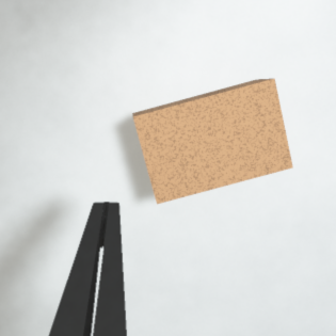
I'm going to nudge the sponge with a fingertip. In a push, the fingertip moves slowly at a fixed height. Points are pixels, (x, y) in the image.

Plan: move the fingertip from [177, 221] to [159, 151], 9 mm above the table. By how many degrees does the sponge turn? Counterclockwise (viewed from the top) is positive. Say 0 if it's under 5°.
-26
